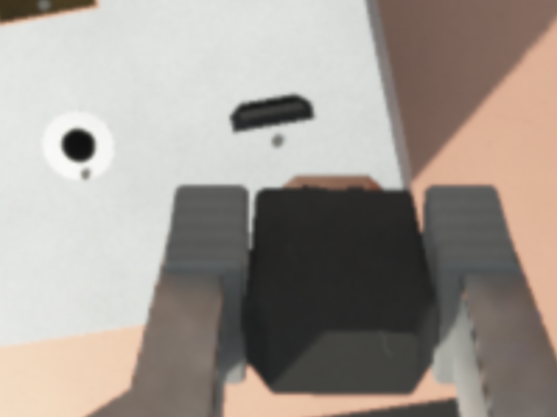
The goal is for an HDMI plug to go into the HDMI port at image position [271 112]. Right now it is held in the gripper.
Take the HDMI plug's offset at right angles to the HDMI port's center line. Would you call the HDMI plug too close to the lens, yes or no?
Yes

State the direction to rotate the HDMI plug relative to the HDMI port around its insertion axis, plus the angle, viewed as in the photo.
counterclockwise, 11.8°

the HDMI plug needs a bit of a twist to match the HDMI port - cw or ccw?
ccw

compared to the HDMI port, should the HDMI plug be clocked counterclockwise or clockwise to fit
counterclockwise

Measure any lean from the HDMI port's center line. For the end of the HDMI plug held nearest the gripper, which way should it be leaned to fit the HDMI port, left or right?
left

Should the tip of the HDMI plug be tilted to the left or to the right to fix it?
The tip should be tilted to the right.

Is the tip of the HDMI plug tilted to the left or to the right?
The tip is tilted to the left.

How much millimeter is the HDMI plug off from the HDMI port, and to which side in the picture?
11.1 mm to the right

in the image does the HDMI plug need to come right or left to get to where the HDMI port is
left

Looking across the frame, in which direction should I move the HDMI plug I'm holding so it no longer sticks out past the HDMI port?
To the left.
